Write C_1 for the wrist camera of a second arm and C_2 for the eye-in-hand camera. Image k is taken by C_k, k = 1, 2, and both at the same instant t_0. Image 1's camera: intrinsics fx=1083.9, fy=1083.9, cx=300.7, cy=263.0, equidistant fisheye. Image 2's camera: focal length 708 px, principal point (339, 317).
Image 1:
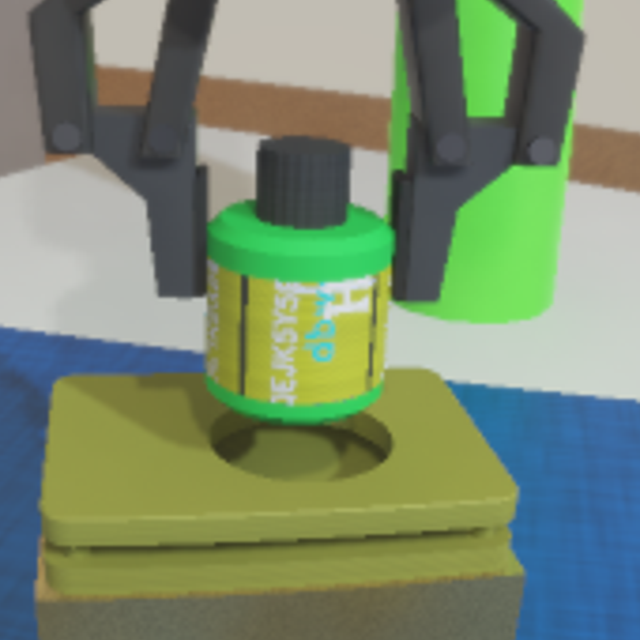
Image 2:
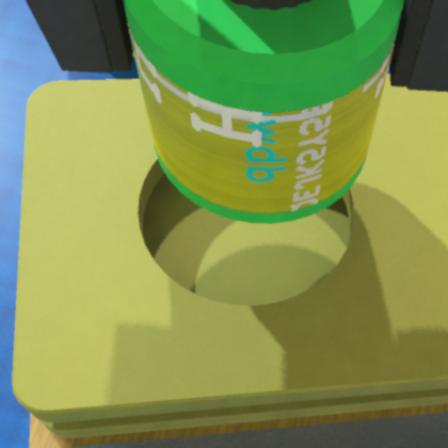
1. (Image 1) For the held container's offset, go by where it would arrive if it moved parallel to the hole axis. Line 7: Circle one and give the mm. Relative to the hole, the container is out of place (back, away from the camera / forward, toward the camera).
Forward, toward the camera, 4.9 mm
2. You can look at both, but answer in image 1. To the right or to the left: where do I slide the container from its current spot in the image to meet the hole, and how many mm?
To the right, 1.6 mm
